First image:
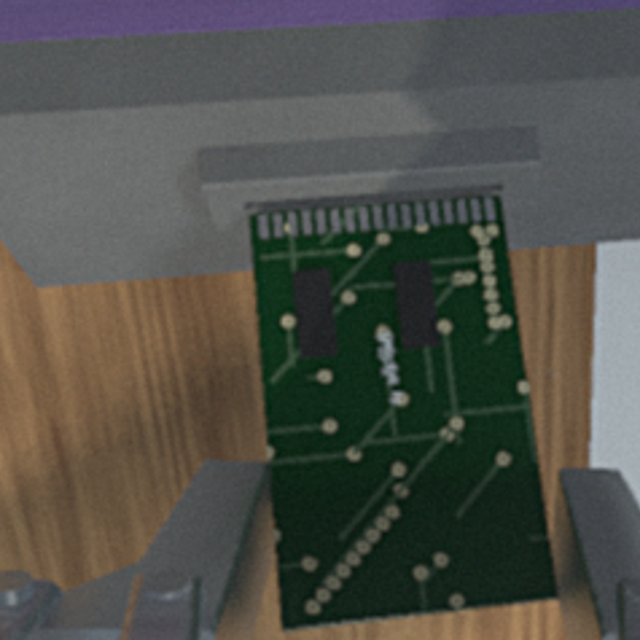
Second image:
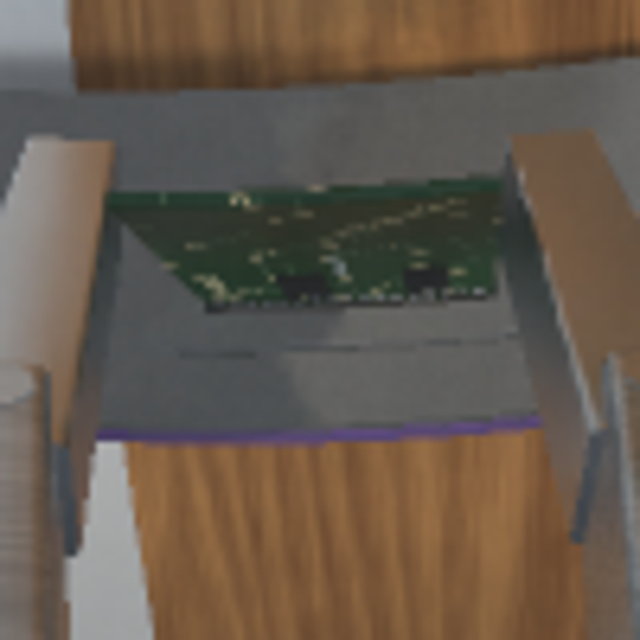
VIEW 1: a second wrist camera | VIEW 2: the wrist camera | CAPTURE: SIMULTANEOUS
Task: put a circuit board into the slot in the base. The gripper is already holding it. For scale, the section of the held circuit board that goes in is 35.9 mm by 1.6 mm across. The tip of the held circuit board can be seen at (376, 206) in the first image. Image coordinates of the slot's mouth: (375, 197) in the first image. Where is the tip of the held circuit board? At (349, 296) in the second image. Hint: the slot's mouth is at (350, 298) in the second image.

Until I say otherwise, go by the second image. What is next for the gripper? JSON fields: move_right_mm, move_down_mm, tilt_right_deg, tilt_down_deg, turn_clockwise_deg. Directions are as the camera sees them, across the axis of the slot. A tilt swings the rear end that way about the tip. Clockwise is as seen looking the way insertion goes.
{"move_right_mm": 0.0, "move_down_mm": 0.1, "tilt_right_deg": 0, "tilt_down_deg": 0, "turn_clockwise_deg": 0}
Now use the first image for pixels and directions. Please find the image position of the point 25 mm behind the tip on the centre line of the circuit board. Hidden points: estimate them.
(394, 369)
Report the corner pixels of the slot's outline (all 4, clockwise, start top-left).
(244, 203), (502, 184), (501, 192), (246, 211)
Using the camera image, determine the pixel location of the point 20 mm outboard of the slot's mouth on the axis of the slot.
(389, 327)
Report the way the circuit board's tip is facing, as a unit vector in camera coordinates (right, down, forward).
[-0.13, -0.96, 0.26]
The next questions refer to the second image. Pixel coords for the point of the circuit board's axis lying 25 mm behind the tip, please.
(333, 262)
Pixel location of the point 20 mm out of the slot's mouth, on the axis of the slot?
(338, 271)
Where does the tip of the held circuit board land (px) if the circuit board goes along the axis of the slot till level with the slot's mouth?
(350, 297)
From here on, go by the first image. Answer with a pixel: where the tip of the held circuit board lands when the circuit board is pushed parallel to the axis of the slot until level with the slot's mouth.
(375, 198)
